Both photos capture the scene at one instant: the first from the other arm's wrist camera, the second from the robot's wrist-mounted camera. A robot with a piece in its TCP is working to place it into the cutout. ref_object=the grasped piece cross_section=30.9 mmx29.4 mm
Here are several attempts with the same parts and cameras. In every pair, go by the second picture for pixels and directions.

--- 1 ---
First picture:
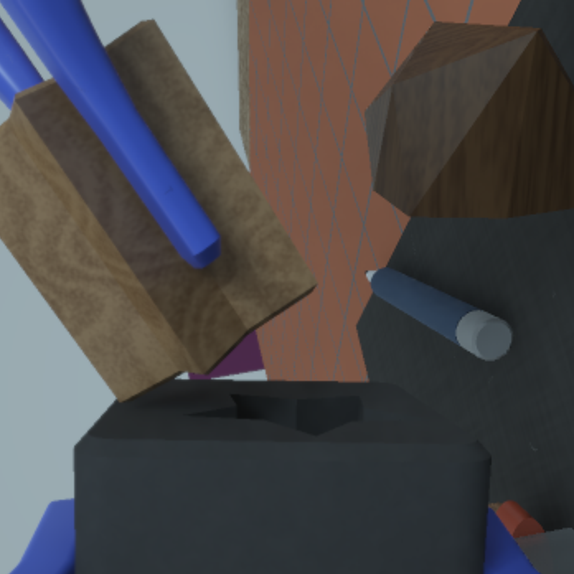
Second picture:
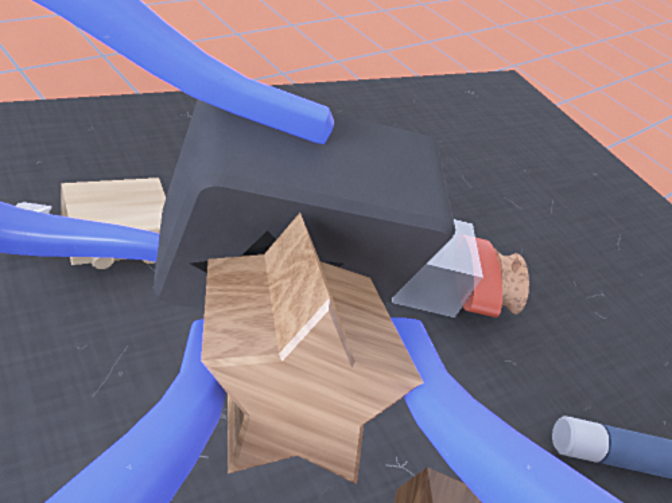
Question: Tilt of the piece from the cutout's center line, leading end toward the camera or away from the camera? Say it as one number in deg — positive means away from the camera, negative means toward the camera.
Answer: 35
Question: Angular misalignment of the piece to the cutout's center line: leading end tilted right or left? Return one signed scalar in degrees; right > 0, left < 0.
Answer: -4
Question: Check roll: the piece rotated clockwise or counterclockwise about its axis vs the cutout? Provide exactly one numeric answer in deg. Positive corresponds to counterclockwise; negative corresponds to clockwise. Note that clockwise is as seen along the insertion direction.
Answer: -9
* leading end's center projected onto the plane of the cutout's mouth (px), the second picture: (284, 249)

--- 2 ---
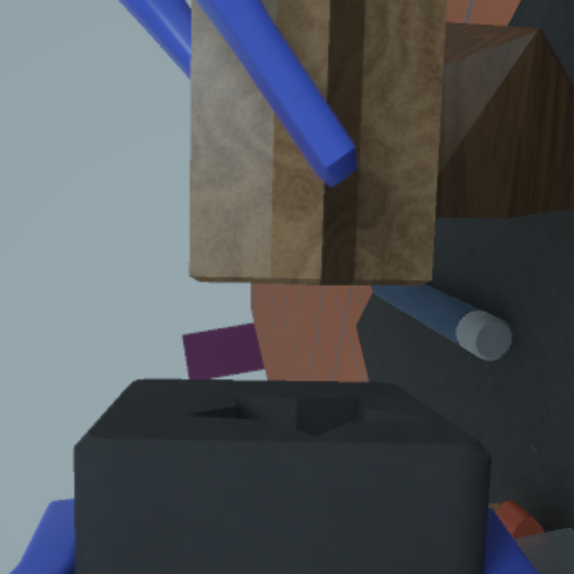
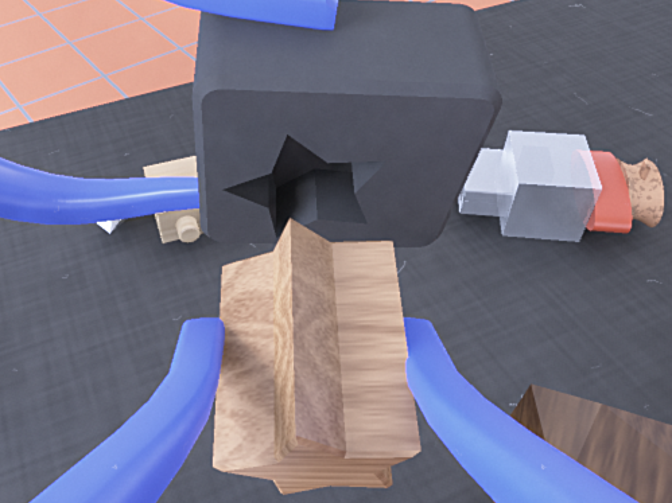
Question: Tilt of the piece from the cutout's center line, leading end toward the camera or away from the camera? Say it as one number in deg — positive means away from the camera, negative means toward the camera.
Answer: 0
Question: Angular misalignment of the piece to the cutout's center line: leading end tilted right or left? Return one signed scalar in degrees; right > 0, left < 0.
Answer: 0
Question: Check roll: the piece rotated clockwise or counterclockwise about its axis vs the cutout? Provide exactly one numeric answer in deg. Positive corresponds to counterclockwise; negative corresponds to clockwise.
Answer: 0
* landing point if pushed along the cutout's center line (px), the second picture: (307, 192)

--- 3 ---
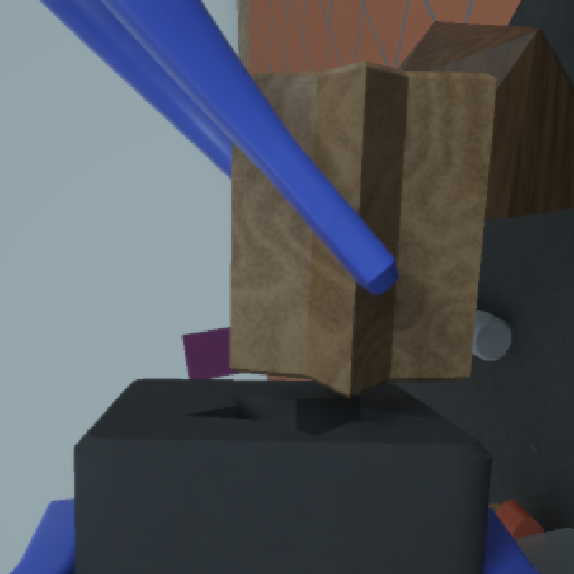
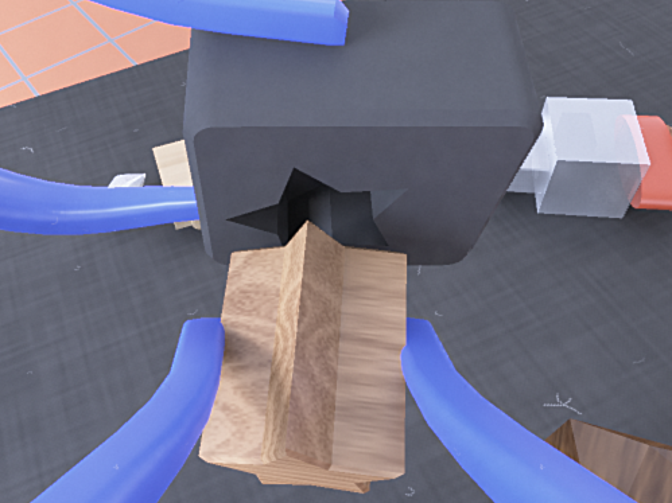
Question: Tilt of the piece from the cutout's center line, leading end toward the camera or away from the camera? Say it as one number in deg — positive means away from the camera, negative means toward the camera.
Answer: 1
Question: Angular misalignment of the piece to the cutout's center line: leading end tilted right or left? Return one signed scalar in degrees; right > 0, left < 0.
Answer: 7
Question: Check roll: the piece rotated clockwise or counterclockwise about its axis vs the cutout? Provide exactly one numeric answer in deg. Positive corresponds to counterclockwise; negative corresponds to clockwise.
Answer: -7
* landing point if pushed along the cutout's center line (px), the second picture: (319, 235)

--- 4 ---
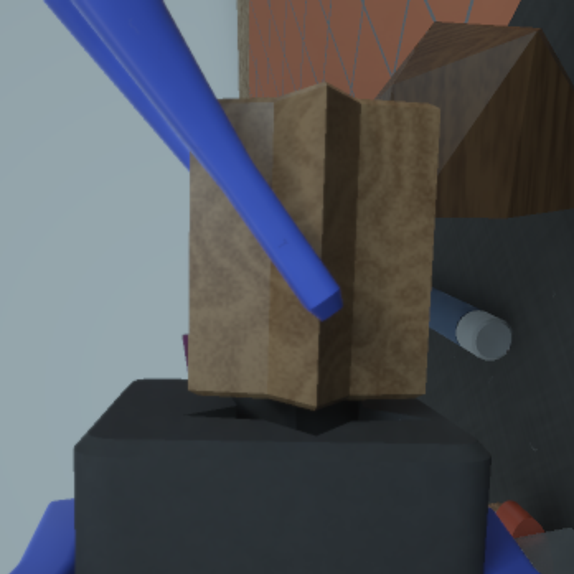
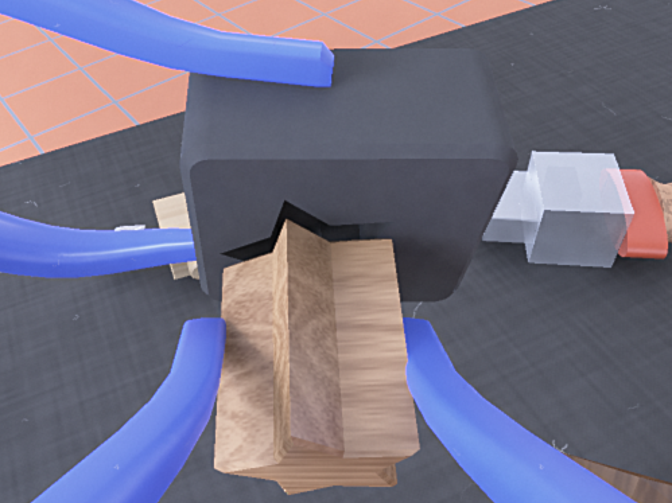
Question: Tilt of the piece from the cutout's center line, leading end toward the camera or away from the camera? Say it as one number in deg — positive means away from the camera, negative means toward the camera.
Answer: 0
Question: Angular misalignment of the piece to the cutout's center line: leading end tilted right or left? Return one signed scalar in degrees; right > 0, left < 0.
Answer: 0
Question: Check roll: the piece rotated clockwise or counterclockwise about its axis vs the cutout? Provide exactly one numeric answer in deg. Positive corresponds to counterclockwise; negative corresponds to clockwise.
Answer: 0
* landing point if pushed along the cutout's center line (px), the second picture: (311, 253)
